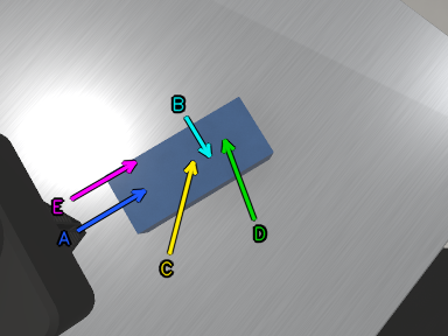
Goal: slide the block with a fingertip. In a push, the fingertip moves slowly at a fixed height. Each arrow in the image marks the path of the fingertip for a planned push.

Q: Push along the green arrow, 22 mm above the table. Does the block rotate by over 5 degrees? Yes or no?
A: Yes
